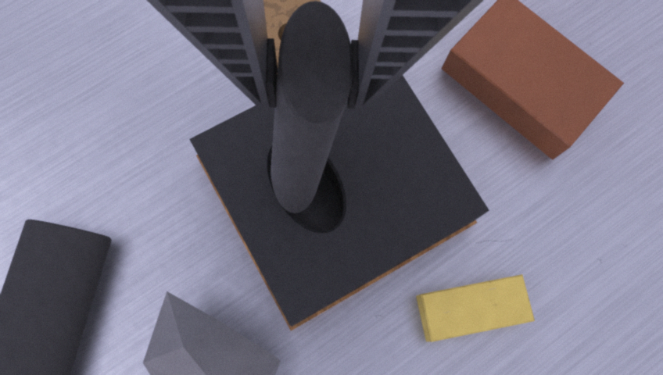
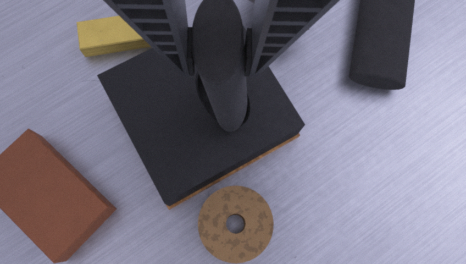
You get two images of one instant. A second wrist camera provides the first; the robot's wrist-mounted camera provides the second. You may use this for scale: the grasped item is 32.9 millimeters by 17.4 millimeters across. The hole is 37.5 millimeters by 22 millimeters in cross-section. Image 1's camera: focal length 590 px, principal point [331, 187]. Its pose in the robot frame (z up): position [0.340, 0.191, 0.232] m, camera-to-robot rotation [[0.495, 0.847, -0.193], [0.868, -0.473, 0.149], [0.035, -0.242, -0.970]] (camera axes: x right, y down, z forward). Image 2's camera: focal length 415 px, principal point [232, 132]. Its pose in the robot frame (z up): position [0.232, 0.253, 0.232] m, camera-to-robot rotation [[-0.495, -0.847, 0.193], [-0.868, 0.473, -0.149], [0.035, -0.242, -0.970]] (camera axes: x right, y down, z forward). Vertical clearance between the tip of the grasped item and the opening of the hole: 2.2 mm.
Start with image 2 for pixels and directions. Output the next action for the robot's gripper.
Tilt the grasped item's rear end 5 degrees right and 3 degrees to the far side, pivoting on its tip. Turn it 30 degrees counterclockwise, as seen from its rear end. Shift the grasped item 0.0043 m left and 0.0044 m to the far side. Then slide it straight in.
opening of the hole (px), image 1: [306, 183]
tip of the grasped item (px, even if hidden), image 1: [295, 169]
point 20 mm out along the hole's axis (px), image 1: [306, 168]
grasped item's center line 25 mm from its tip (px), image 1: [300, 144]
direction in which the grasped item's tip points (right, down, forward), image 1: [-0.12, 0.29, 0.95]
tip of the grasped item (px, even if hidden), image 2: [230, 100]
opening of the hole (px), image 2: [222, 93]
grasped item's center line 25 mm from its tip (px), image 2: [227, 86]
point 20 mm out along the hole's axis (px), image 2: [223, 79]
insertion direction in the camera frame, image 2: [-0.04, 0.24, 0.97]
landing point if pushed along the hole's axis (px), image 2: [230, 102]
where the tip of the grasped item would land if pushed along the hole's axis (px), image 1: [295, 170]
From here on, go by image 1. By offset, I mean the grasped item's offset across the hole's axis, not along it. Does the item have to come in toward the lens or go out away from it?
in
